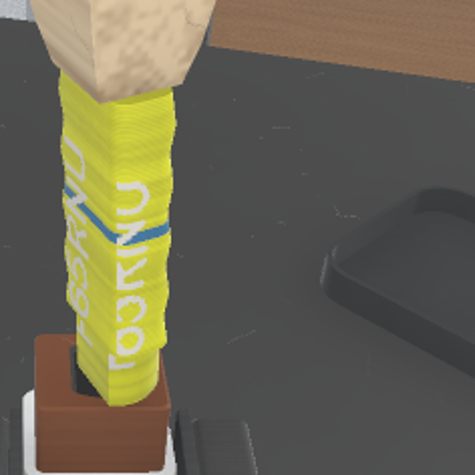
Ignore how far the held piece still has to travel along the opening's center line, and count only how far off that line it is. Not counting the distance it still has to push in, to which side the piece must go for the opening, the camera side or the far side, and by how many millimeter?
To the far side, 4.5 mm.

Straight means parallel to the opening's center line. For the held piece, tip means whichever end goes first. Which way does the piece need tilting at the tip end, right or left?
Left

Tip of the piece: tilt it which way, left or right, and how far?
3° to the left

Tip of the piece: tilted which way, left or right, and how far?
3° to the right

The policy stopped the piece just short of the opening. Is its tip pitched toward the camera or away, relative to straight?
Its tip is pitched away from the camera.

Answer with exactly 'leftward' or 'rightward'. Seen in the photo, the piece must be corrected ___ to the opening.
leftward

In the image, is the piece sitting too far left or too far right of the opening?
Right

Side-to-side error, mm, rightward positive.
1.9 mm

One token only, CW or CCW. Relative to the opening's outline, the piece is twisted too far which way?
CCW

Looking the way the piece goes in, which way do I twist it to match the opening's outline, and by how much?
Clockwise, 23°
